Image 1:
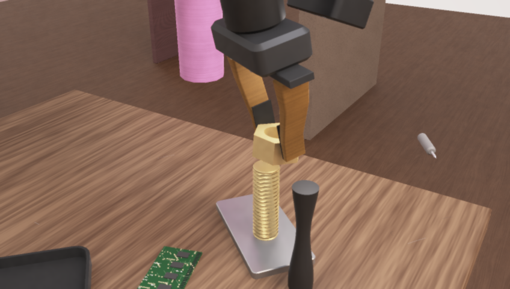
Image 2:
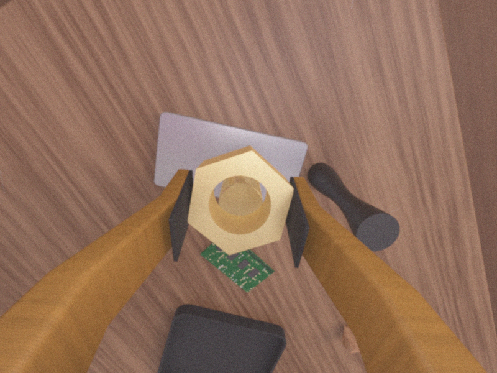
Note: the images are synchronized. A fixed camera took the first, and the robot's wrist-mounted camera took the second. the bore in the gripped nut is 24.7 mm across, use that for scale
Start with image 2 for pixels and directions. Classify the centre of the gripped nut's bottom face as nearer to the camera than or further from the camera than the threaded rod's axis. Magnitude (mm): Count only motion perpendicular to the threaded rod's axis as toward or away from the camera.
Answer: Nearer, 10.3 mm

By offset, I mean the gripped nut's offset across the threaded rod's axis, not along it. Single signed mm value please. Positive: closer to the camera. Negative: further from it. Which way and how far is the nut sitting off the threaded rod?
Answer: 10.3

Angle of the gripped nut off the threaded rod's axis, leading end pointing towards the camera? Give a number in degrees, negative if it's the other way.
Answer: -4.5

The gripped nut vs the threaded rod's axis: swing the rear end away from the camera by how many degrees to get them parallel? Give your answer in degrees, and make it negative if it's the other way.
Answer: 4.5

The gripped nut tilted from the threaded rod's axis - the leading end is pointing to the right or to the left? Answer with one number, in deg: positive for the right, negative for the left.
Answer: -0.3
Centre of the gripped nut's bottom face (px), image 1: [276, 154]
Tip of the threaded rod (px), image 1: [266, 165]
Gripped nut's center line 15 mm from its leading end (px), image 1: [277, 138]
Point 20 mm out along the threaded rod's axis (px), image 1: [266, 145]
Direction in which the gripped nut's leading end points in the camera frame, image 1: [-0.07, 0.90, 0.43]
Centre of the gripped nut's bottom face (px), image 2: [240, 191]
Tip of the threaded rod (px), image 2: [240, 204]
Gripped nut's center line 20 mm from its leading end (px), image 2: [239, 205]
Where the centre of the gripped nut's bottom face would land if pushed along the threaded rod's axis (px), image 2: [240, 185]
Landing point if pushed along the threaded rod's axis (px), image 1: [276, 162]

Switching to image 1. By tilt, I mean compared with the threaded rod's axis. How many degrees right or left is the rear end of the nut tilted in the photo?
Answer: 4.0° right.

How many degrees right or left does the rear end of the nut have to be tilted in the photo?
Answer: 4.0° left.
